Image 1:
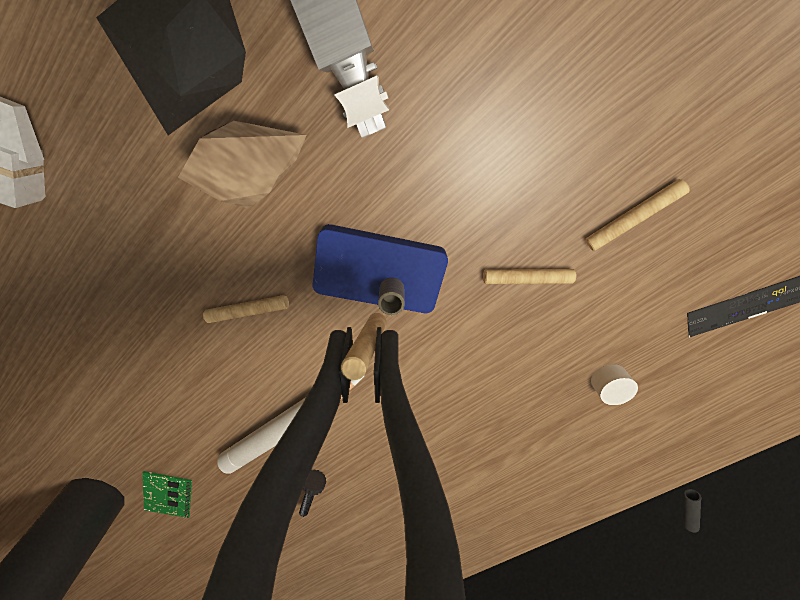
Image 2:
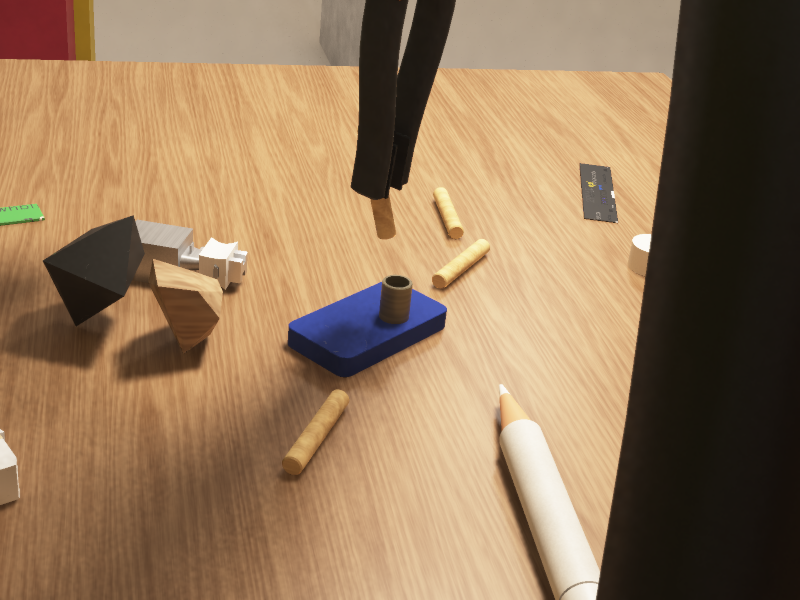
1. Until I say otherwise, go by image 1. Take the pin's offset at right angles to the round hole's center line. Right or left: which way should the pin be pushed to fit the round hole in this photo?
It should be pushed to the right.
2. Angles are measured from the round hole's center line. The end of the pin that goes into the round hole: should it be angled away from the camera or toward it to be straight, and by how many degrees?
Toward the camera, 13.3°
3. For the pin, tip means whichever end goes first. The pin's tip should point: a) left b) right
a
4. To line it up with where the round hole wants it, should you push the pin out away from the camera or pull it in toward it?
Push out
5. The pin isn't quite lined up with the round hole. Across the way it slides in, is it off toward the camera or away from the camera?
toward
